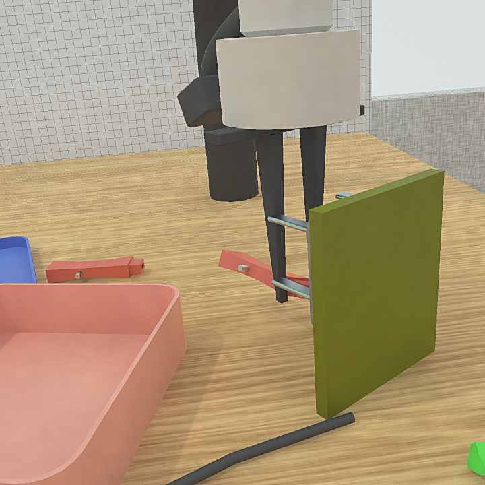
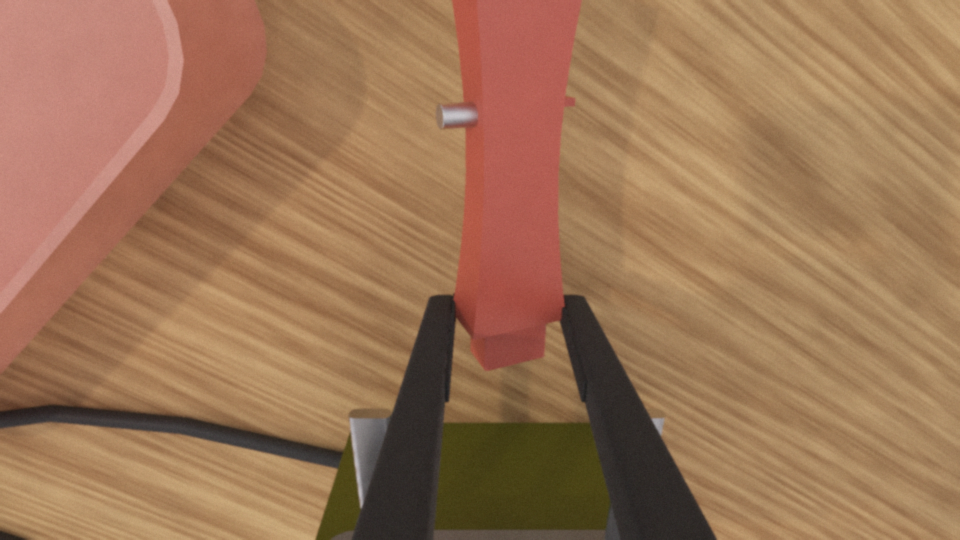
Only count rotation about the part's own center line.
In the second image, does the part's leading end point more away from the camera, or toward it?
away
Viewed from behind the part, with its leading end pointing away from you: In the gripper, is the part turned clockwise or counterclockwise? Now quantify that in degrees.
23° counterclockwise
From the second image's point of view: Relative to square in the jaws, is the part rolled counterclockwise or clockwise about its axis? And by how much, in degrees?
23° counterclockwise
